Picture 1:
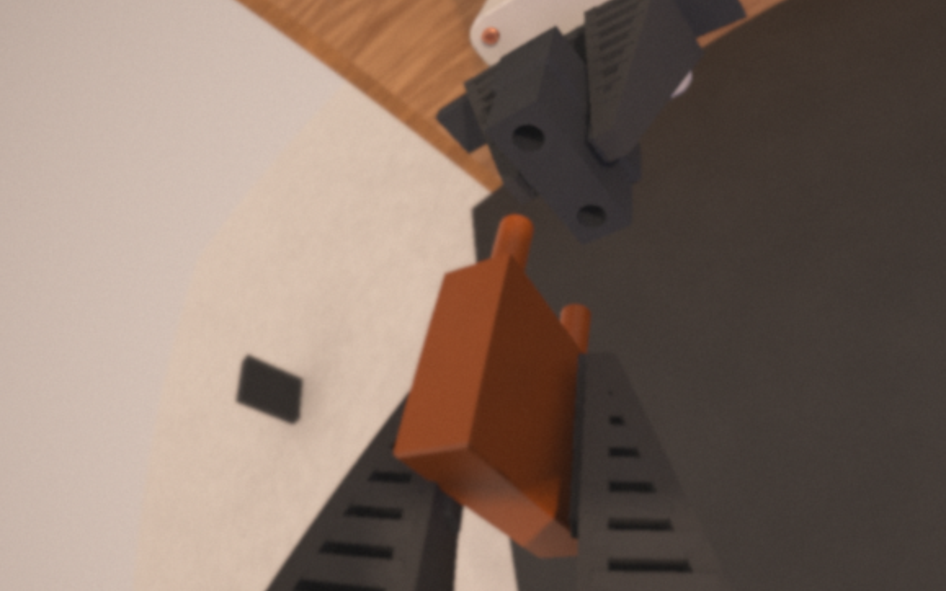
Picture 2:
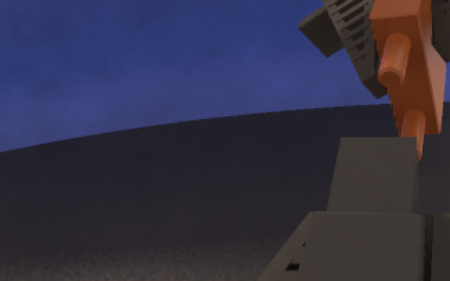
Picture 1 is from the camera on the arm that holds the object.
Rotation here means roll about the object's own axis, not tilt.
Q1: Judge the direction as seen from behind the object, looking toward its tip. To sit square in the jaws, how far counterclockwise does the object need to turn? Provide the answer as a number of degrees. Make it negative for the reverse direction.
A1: -25
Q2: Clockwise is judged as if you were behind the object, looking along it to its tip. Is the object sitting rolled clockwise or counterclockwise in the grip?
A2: Counterclockwise
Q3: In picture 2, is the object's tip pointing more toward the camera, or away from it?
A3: Toward
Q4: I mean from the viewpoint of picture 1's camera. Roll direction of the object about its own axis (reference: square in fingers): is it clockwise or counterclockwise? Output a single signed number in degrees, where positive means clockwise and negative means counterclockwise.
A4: -25
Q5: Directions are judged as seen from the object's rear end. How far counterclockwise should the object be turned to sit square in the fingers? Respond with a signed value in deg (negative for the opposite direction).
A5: -25
